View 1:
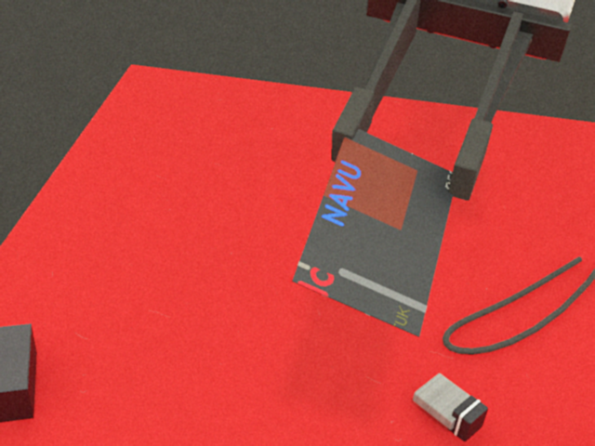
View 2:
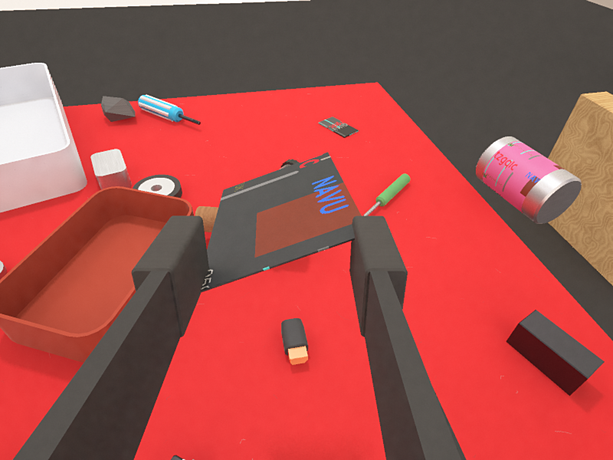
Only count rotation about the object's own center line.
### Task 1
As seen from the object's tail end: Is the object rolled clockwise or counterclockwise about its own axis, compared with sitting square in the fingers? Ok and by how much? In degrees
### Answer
Counterclockwise, 19 deg

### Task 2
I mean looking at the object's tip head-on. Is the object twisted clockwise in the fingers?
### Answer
Yes

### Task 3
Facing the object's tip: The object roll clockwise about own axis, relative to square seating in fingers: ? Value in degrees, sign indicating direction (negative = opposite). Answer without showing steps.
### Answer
19
